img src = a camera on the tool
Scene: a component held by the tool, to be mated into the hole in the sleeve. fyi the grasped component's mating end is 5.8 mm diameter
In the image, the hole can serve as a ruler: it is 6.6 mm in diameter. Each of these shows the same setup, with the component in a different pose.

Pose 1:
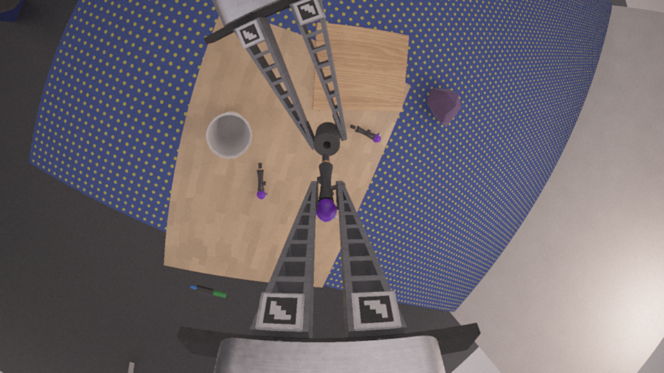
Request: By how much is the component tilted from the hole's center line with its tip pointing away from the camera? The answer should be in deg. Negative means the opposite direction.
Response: -16
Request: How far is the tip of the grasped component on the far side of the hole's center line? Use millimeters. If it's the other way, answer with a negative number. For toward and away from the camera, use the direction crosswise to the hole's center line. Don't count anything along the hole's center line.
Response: 4.0

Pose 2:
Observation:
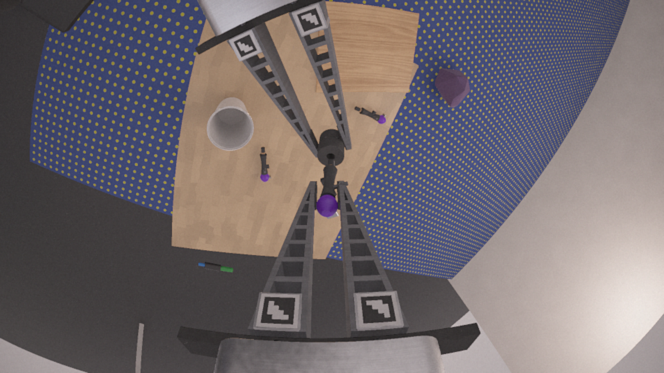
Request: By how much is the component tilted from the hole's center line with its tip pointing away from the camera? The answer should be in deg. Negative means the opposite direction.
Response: 5
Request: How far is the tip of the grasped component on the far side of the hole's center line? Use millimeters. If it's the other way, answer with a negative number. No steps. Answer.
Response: 3.2
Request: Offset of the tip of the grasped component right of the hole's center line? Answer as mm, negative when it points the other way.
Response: 0.6

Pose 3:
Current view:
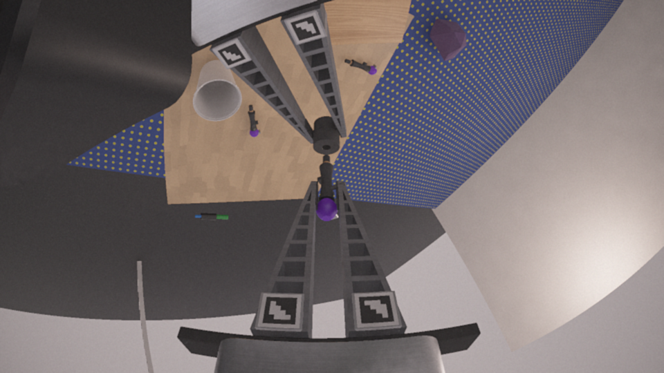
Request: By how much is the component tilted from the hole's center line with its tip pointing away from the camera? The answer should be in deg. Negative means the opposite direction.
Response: 14
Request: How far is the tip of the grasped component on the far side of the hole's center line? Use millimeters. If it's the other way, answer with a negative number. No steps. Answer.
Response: 0.4
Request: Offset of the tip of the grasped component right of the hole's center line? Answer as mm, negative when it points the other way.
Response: 0.0

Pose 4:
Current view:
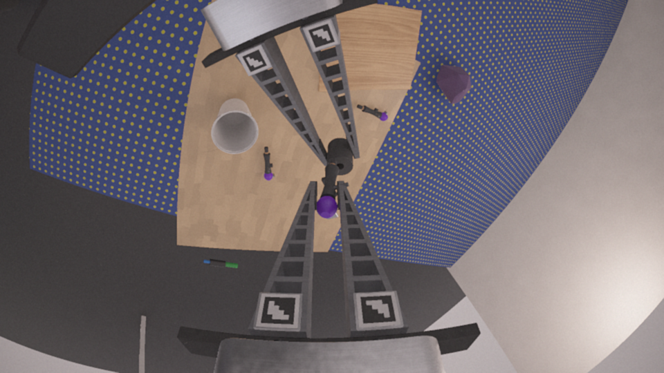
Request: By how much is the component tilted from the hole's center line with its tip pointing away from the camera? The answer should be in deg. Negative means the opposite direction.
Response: 5
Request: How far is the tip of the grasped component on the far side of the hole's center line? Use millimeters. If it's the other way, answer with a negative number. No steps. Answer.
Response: -6.7
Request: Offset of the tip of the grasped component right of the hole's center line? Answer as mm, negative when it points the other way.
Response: -5.3

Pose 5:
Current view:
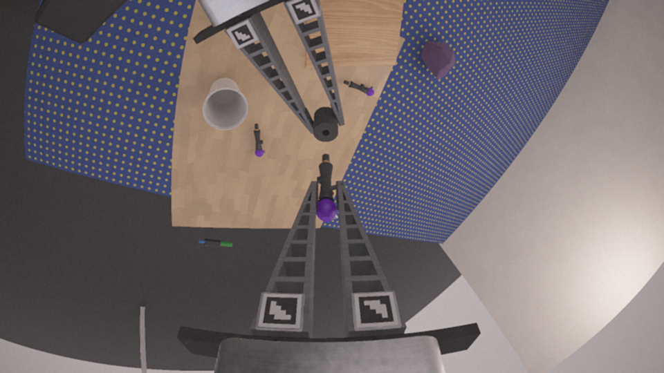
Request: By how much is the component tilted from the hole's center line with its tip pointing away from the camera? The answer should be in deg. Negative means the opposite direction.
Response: 0
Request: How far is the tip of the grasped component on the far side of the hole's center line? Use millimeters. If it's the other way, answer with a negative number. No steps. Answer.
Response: 0.0
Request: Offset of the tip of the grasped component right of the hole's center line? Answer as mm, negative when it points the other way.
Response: 0.0

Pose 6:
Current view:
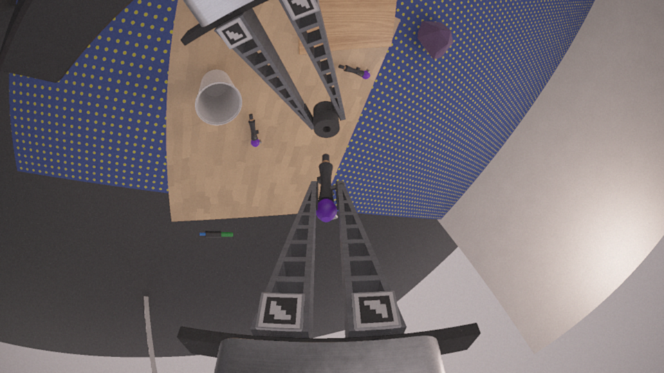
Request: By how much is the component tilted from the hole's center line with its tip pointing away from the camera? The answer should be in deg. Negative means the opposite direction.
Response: 5
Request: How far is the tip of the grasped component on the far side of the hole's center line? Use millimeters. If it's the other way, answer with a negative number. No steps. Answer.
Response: 5.3
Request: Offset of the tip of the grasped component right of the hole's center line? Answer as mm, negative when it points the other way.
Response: -2.3

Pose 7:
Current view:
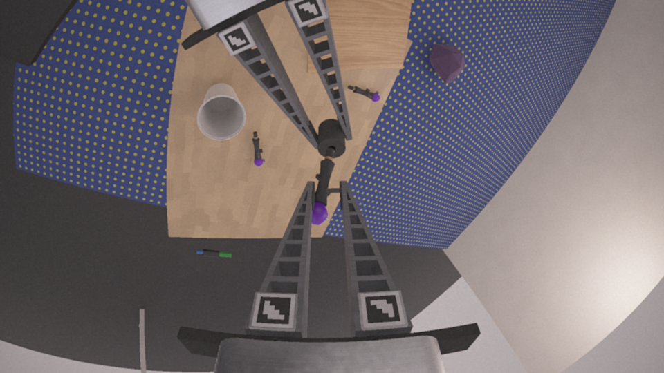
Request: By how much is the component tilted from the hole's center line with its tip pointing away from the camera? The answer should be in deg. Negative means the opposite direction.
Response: -16
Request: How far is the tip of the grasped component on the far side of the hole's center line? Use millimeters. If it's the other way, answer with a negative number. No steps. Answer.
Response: -1.4
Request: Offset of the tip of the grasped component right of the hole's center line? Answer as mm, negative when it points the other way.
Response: -0.9

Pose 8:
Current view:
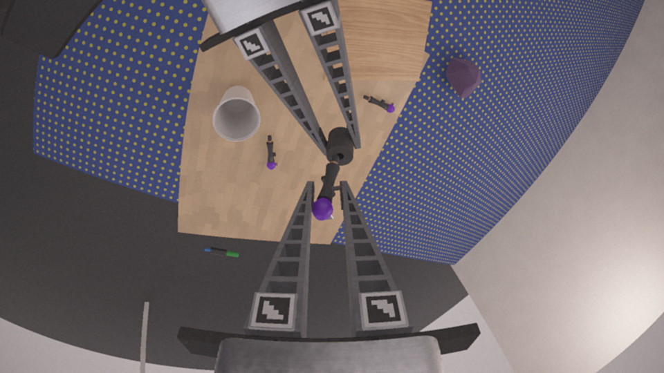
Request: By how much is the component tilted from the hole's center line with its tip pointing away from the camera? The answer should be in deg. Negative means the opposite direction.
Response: 0
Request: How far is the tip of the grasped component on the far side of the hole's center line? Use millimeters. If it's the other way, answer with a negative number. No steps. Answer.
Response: 0.9
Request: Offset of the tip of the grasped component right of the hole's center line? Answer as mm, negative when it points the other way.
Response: -3.1
